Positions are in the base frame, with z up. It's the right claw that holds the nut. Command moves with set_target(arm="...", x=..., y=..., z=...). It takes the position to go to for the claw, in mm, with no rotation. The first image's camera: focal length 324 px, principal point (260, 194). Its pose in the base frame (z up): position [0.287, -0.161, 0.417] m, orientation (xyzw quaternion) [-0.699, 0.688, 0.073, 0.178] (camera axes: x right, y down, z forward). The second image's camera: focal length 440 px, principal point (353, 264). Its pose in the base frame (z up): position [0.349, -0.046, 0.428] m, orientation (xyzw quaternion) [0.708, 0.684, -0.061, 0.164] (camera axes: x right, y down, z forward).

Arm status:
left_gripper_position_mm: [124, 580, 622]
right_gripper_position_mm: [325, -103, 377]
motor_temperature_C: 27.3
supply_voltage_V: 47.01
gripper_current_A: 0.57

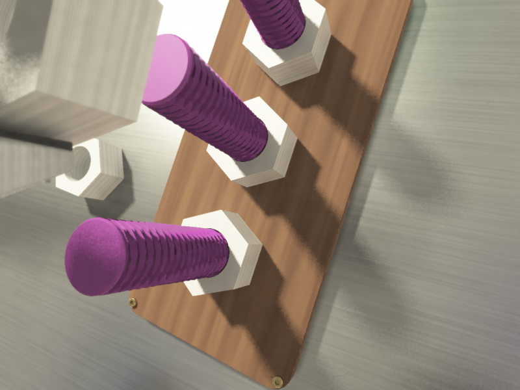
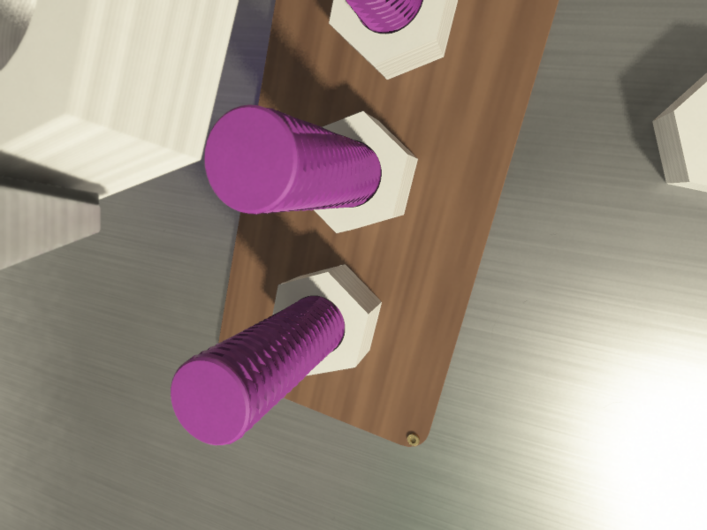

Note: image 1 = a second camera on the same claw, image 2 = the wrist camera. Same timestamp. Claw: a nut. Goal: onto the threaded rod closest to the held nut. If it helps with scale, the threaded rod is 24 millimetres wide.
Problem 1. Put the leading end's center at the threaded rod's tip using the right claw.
set_target(arm="right", x=338, y=-99, z=348)
